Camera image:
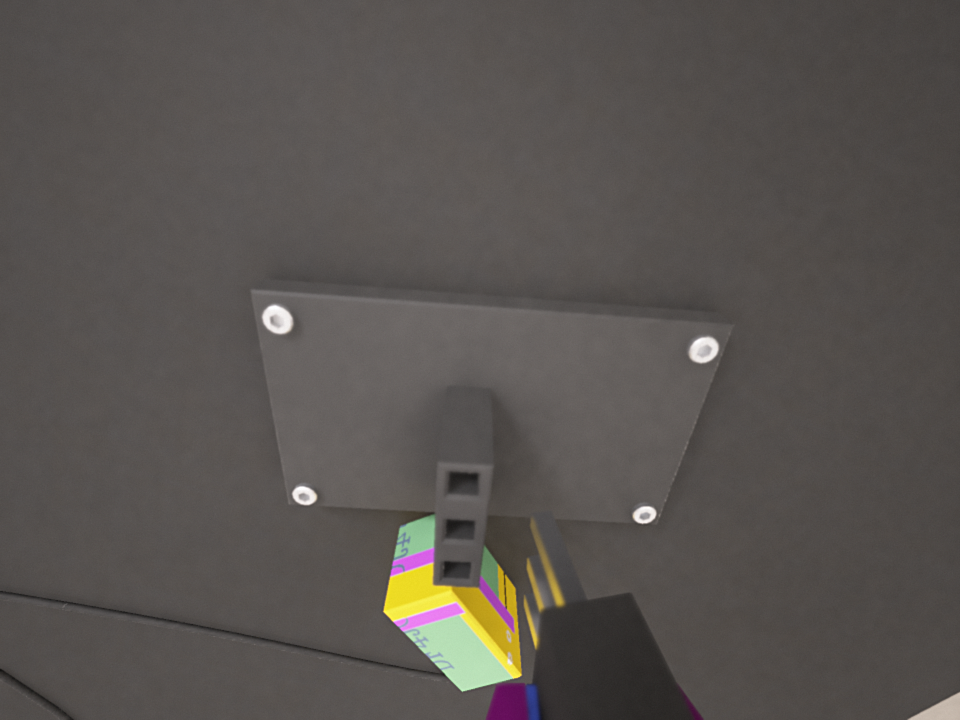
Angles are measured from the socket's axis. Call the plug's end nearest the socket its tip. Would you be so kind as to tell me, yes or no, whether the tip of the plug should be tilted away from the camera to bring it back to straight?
Yes
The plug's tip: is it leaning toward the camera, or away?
toward
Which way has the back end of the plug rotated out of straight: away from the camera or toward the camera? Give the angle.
Away from the camera, 2°
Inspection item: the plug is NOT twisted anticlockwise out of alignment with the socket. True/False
False
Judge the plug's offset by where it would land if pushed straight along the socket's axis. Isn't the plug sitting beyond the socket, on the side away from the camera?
Yes
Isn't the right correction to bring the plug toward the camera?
Yes
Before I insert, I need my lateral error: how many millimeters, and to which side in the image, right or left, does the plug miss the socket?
14 mm, right
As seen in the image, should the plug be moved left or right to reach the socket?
Left
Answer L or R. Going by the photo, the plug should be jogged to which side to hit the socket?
L
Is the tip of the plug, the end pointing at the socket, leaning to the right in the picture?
No
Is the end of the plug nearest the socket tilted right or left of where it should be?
left
